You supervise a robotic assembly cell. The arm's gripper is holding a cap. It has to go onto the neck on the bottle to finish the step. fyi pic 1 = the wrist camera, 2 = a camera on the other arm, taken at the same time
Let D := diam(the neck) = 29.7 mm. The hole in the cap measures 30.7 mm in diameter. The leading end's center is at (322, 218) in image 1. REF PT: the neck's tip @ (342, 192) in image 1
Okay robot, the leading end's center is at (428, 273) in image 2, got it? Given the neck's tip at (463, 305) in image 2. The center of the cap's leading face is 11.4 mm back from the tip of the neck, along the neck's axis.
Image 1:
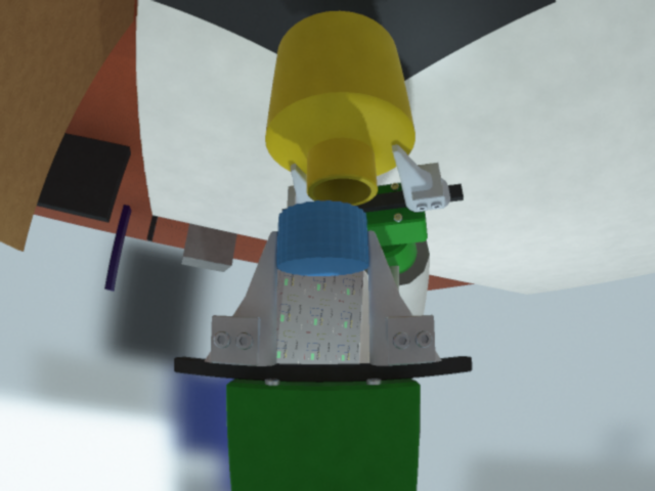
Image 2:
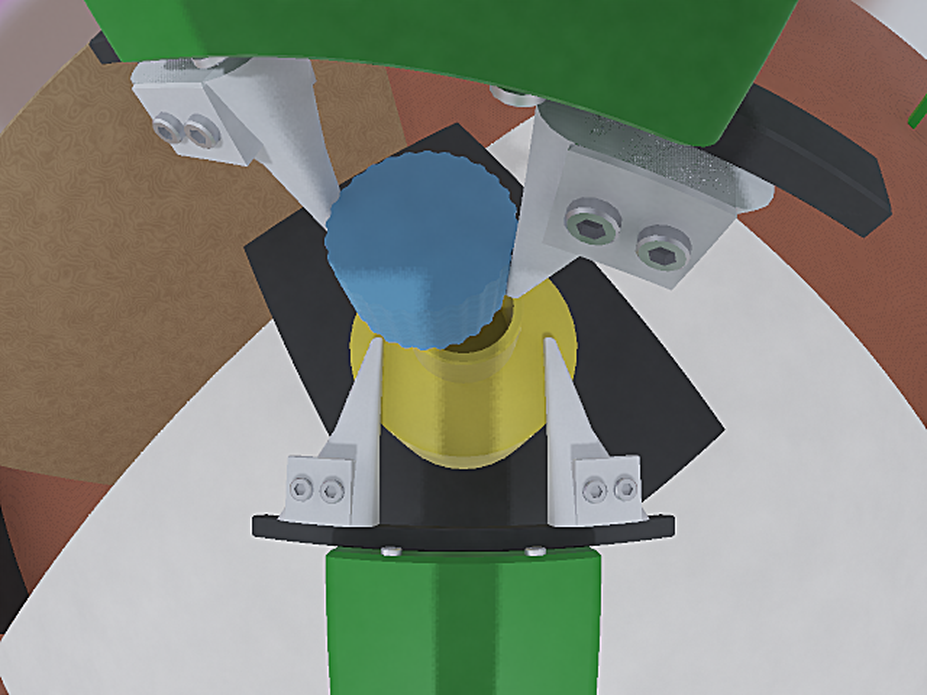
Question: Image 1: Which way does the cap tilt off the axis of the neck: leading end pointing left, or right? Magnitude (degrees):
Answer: 1° left
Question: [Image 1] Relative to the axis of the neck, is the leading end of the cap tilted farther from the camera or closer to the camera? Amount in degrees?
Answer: 1° closer
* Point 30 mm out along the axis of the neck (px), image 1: (343, 263)
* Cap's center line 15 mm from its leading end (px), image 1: (322, 254)
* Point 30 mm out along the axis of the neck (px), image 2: (463, 235)
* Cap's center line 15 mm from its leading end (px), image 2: (422, 237)
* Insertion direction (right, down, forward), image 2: [0.00, 0.33, 0.95]
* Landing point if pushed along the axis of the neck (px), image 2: (431, 296)
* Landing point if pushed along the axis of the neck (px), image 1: (322, 193)
